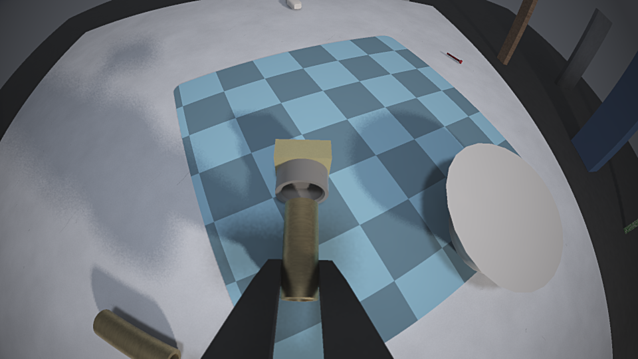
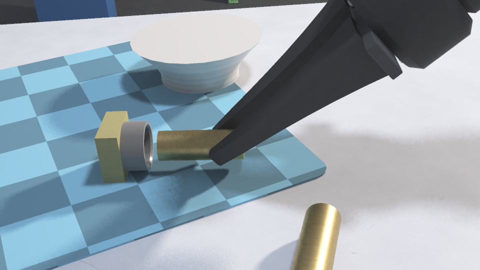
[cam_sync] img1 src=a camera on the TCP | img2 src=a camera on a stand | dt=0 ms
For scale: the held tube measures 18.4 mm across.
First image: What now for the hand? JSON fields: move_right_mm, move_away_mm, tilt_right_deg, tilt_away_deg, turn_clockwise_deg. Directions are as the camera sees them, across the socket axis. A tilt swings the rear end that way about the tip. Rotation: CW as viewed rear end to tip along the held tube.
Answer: {"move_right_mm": 0.0, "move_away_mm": -0.6, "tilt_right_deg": 0, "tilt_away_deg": -1, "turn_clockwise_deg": 0}
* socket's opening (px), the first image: (301, 194)
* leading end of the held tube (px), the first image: (301, 205)
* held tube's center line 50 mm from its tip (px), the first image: (299, 297)
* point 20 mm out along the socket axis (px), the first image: (301, 227)
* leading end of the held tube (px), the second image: (159, 145)
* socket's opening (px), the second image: (148, 145)
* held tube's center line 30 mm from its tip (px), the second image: (208, 144)
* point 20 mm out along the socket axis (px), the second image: (181, 144)
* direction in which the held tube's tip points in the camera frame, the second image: [-1.00, 0.02, 0.05]
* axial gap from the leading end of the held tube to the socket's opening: 6.6 mm
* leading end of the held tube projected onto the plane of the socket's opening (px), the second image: (148, 146)
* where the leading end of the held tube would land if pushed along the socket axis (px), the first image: (301, 194)
